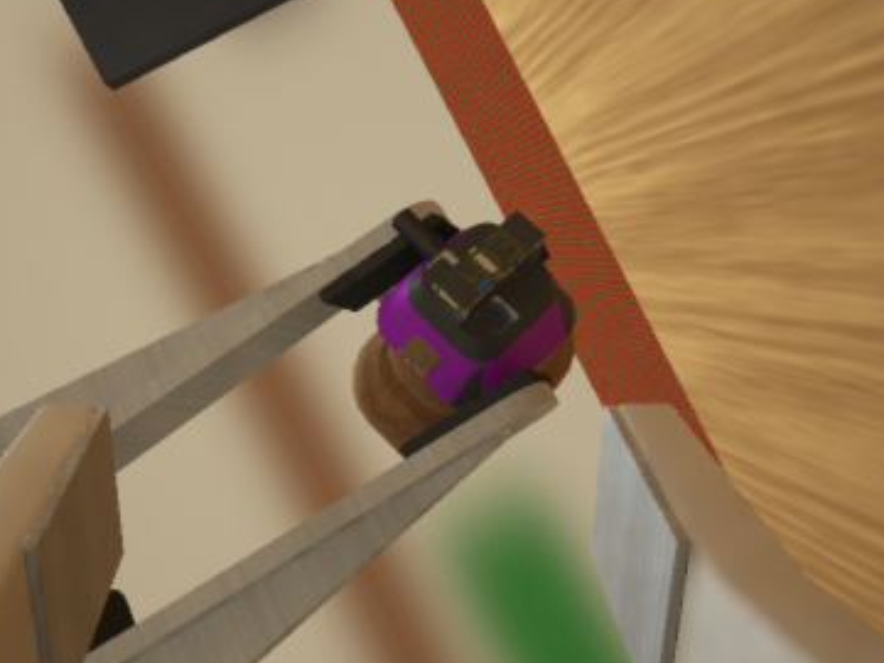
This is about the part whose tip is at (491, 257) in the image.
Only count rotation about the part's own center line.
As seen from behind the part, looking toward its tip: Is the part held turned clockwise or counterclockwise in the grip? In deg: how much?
Clockwise, 16.7°
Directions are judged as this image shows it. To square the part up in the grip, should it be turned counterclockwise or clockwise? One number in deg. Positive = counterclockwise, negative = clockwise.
-16.7
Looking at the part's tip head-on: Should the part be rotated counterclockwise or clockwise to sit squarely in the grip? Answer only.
Clockwise
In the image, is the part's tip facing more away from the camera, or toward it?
Toward
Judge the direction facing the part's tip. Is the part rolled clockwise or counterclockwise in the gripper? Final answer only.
Counterclockwise
